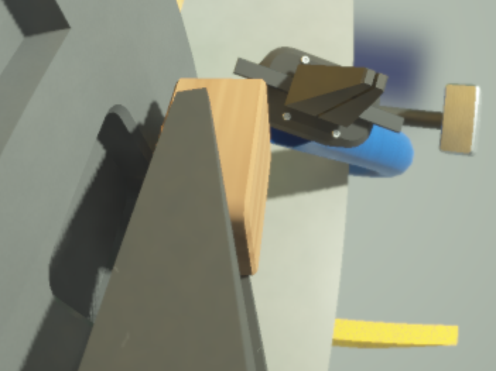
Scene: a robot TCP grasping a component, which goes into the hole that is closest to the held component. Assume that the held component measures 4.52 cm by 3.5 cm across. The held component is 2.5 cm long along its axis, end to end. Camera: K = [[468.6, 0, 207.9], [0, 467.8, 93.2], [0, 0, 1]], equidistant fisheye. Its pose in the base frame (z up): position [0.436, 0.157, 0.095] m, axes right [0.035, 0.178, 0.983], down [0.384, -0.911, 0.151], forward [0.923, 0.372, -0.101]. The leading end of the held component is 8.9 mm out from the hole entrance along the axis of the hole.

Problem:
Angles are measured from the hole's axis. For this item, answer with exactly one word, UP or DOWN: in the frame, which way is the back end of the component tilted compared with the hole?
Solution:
DOWN
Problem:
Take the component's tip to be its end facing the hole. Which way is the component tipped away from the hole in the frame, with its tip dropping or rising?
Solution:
rising
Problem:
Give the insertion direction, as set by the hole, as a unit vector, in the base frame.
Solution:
[0.28, -0.10, -0.96]
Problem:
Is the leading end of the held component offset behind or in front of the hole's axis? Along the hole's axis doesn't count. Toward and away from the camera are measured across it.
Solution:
behind
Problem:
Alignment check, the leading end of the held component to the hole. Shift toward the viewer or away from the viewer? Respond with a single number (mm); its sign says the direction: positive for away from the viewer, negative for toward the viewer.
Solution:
-12.7
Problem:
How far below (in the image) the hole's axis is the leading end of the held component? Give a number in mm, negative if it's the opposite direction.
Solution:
-15.1
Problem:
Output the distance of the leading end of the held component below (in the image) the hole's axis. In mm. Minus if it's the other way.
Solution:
-15.1
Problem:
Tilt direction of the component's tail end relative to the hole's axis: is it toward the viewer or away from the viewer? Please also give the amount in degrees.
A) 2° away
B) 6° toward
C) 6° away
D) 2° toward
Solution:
C
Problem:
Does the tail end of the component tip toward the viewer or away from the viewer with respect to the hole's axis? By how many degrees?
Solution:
away, 6°
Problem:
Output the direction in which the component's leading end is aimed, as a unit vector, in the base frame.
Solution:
[0.16, -0.08, -0.98]
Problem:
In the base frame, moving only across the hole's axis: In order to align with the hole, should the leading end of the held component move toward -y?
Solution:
yes
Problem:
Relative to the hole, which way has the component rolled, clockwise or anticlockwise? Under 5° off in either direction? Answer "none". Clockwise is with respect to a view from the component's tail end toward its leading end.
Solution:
none
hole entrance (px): (120, 226)
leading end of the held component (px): (172, 172)
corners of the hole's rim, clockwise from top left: (117, 100), (168, 187), (127, 341), (46, 285)
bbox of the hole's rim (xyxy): [46, 100, 168, 341]
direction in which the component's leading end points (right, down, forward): [-0.98, -0.01, 0.22]
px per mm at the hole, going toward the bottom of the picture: 3.8
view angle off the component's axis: 73°
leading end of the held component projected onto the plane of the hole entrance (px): (143, 172)
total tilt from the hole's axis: 7°
